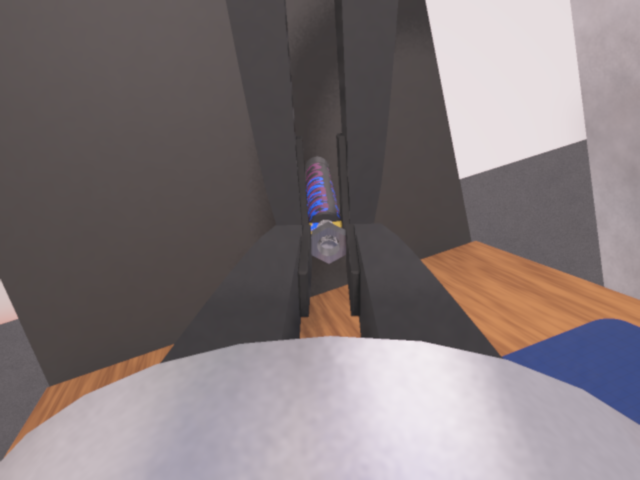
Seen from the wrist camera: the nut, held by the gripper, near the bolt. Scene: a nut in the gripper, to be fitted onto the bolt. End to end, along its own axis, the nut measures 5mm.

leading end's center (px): [328, 238]
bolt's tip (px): [328, 248]
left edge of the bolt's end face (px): [319, 250]
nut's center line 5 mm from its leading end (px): [328, 245]
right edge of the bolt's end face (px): [338, 247]
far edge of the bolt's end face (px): [329, 257]
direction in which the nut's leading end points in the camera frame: [0.01, -0.39, 0.92]
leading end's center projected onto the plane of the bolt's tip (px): [328, 235]
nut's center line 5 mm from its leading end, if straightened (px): [329, 245]
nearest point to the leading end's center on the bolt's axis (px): [329, 252]
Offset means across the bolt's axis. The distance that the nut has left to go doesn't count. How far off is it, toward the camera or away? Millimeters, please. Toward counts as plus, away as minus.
+4.2 mm
